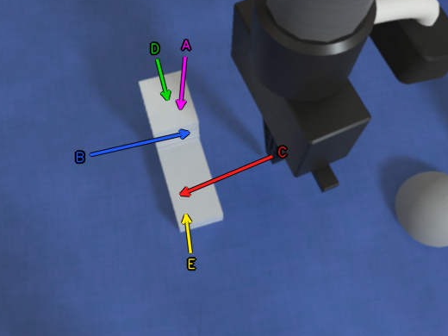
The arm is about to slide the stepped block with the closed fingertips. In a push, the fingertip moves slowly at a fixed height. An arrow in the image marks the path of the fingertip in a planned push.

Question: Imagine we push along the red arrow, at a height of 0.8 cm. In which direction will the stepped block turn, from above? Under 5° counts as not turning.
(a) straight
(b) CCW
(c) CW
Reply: c

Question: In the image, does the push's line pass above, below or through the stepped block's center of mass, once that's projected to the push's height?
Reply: Below it

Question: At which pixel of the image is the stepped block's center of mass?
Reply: [176, 138]

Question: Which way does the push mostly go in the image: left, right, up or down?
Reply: left

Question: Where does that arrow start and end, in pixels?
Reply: From [271, 156] to [181, 194]
